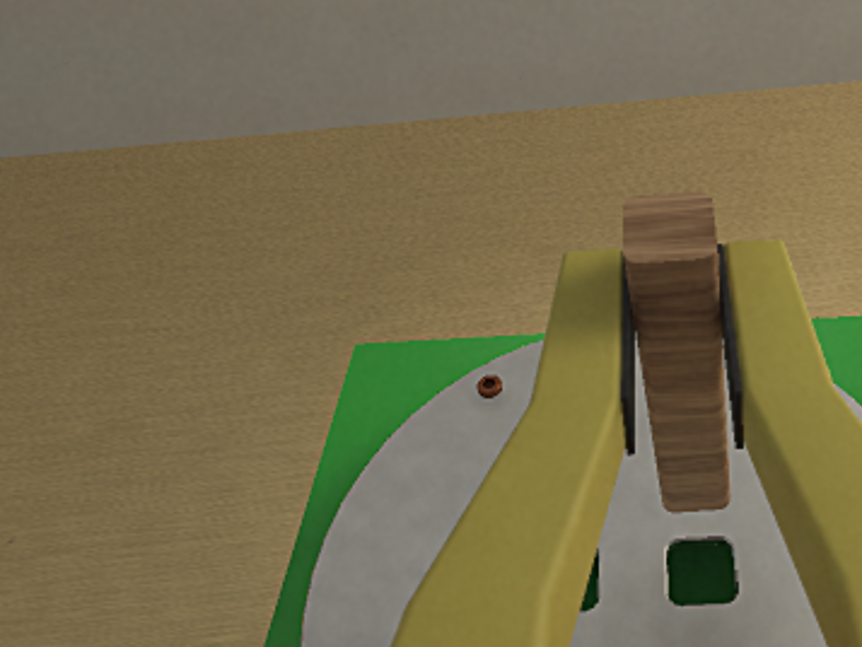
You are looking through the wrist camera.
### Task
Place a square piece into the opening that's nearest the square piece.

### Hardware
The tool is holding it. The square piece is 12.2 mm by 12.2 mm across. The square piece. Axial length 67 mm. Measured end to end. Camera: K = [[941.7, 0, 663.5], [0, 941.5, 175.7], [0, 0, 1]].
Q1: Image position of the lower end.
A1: (695, 479)
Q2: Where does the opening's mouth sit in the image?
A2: (700, 570)
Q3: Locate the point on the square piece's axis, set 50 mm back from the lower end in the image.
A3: (677, 305)
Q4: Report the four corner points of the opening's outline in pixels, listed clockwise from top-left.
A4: (665, 540), (731, 537), (737, 601), (668, 605)
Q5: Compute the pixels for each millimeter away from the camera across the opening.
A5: 5.0
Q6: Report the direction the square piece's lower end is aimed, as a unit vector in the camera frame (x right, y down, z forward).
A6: [0.07, 0.72, 0.69]
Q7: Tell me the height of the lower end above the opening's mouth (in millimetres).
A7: 21.4 mm
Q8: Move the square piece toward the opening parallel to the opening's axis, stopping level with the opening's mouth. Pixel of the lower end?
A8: (698, 544)
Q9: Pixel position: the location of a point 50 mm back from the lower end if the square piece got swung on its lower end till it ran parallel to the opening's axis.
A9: (685, 280)
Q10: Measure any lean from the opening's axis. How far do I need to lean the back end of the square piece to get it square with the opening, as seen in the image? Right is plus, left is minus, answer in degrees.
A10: 2°
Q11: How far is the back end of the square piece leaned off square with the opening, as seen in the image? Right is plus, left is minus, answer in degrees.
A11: -2°
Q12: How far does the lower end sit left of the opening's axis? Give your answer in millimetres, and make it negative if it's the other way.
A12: 0.3
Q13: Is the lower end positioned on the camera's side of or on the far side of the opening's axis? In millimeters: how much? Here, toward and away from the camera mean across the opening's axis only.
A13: far side, 5.4 mm
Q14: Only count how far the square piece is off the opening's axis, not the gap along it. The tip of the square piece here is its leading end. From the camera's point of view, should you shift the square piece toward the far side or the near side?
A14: The near side
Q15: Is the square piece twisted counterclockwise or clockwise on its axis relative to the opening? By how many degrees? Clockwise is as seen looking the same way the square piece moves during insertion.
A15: 0°
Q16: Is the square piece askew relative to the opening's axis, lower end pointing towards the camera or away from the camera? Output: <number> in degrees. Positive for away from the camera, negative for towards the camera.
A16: 6
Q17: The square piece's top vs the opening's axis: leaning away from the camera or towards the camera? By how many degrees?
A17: towards, 6°
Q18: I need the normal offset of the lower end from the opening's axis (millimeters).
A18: 5.4 mm
